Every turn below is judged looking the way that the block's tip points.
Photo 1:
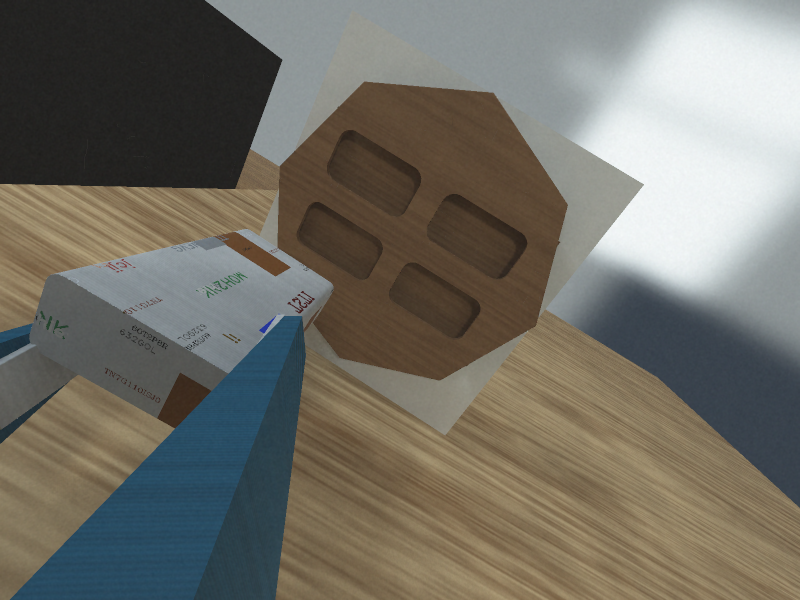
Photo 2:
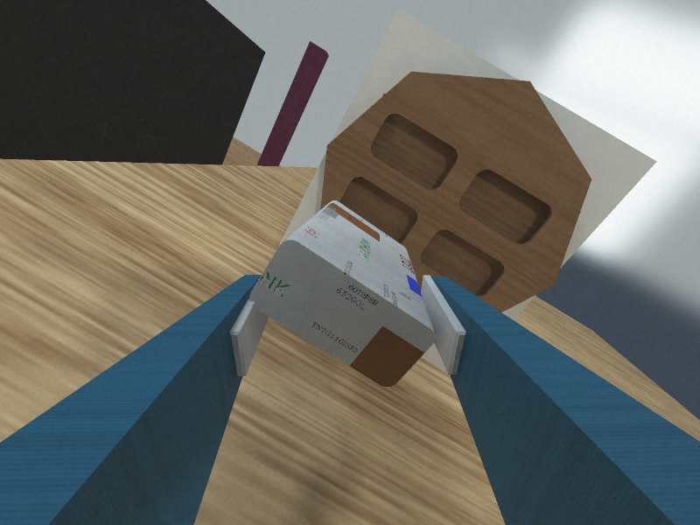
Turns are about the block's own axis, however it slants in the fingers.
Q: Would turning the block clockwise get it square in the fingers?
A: No
